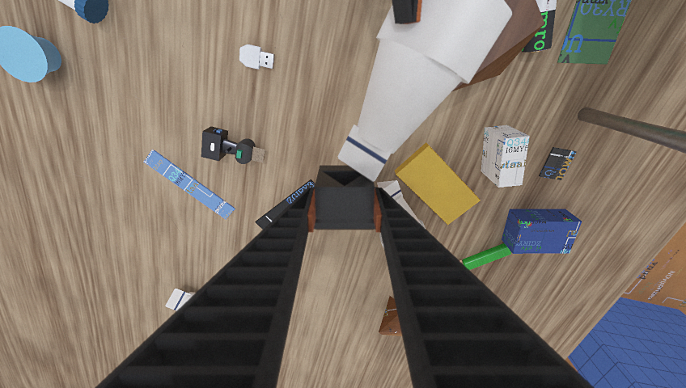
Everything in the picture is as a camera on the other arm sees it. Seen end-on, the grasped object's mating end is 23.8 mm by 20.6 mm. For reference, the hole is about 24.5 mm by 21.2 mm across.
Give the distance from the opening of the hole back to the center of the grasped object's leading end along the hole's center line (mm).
3 mm
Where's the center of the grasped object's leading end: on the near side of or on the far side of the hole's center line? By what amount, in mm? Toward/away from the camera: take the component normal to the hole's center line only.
Far side, 1 mm
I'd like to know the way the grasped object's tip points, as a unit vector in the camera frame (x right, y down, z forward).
[-0.45, 0.82, 0.36]
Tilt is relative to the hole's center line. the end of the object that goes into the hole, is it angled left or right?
left
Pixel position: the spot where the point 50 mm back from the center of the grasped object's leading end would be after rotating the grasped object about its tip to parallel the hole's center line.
(362, 67)
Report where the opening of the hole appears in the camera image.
(344, 175)
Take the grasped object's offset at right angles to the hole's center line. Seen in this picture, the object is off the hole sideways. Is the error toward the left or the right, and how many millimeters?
Toward the right, 8 mm
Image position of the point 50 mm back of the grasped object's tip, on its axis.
(408, 79)
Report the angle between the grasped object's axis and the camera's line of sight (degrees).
74°
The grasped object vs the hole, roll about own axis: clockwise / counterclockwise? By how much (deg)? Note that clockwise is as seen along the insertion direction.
Counterclockwise, 33°
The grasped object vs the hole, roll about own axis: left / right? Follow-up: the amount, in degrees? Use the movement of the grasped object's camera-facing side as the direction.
Right, 33°
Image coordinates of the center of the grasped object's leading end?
(360, 168)
